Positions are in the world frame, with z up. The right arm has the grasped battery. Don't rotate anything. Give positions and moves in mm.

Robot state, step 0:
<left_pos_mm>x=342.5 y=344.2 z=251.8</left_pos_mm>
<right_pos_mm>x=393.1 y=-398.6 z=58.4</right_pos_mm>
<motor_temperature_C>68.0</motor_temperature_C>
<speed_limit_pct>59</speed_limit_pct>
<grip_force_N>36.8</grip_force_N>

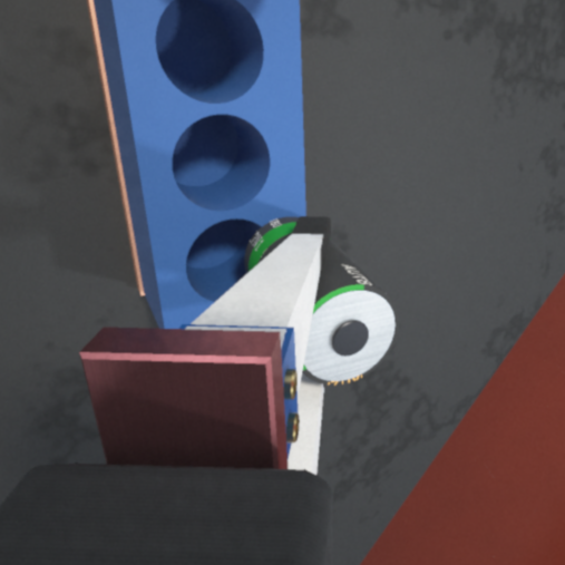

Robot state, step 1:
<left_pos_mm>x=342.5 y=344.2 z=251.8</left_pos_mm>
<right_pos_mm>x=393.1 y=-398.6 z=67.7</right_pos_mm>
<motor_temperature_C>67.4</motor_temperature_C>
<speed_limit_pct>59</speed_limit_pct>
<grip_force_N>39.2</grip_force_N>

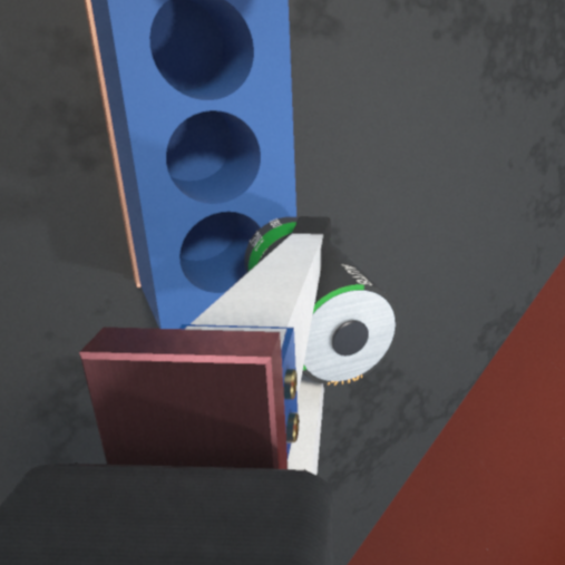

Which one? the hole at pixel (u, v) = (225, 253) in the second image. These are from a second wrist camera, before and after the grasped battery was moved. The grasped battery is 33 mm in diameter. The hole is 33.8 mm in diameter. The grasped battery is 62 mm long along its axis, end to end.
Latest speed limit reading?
59%
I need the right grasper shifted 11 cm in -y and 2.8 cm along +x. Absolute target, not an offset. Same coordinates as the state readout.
x=421.1 y=-508.6 z=67.7
